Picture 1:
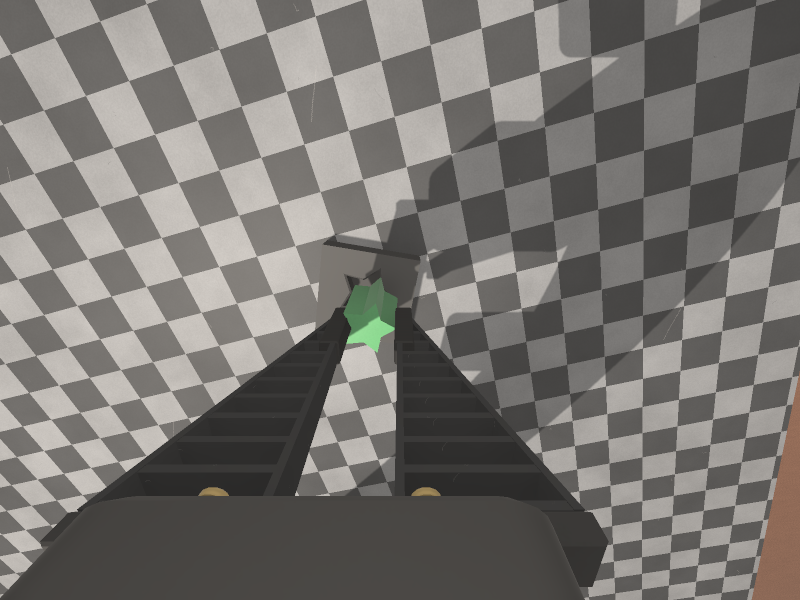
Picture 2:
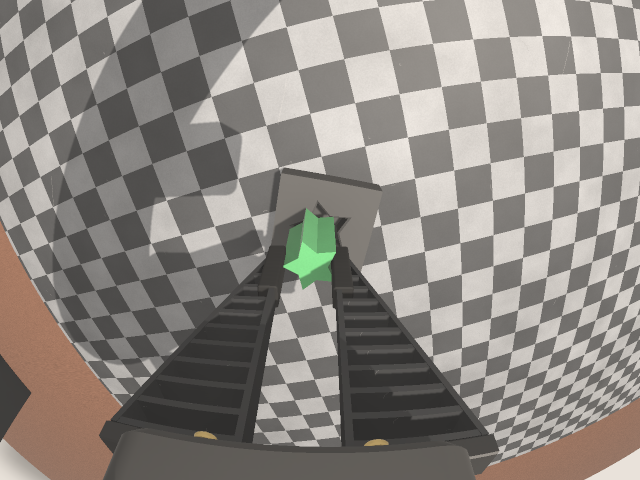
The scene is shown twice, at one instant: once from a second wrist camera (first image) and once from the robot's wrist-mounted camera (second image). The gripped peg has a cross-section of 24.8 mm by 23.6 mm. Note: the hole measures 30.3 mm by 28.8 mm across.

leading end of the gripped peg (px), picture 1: (374, 297)
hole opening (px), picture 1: (366, 295)
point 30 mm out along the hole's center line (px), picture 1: (360, 316)
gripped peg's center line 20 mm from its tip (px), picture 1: (371, 311)
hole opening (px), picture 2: (321, 230)
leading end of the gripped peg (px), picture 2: (313, 229)
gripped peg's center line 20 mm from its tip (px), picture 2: (312, 246)
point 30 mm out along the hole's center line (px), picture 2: (321, 257)
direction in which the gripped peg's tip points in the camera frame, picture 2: [0.01, -0.44, 0.90]
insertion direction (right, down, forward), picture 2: [0.00, -0.44, 0.90]
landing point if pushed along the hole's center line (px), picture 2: (313, 228)
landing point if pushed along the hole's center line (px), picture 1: (374, 297)

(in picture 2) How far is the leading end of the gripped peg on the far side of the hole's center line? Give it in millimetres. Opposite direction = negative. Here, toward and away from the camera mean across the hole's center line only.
-1.2

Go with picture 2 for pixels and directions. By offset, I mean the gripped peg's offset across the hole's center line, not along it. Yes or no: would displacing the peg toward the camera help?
No

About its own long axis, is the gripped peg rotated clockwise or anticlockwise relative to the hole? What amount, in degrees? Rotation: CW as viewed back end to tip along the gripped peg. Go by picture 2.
9.7° anticlockwise

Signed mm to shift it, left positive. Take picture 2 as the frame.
-4.3 mm

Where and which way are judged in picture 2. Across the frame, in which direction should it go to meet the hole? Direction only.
right

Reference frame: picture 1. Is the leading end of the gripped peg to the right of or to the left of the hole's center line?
right

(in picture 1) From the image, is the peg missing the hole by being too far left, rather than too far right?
No
